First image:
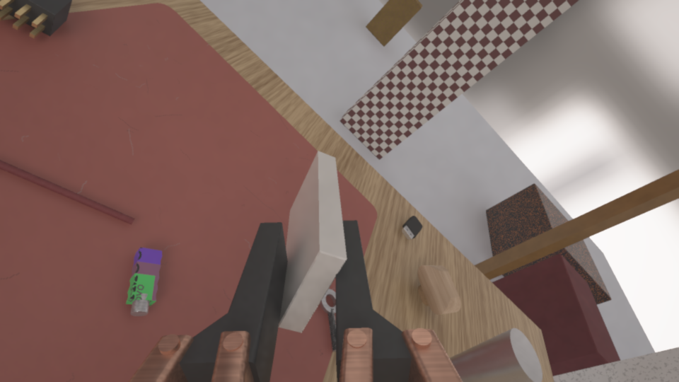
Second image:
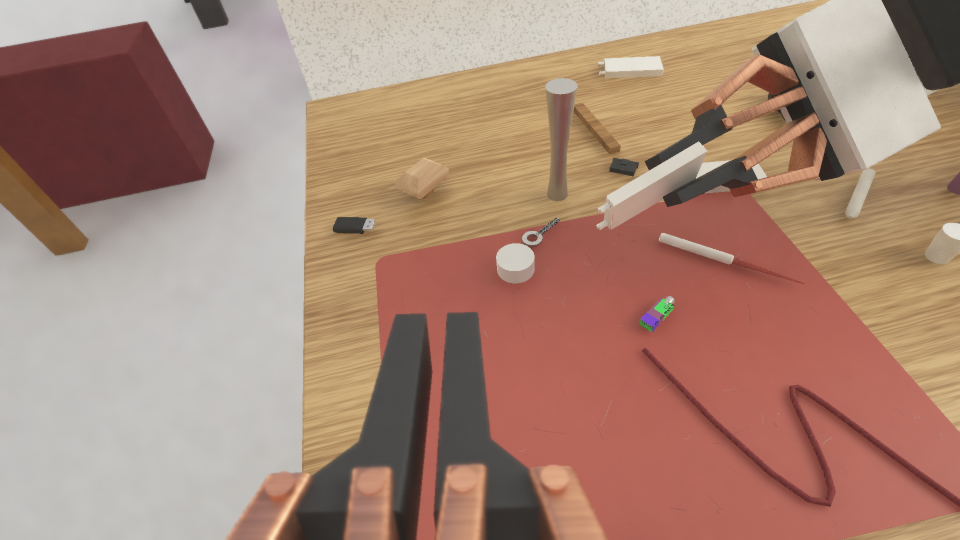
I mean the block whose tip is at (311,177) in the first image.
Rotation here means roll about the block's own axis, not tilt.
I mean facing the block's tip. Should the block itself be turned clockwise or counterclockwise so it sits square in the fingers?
clockwise
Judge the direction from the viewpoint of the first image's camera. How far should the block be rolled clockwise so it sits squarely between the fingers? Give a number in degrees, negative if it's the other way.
-26
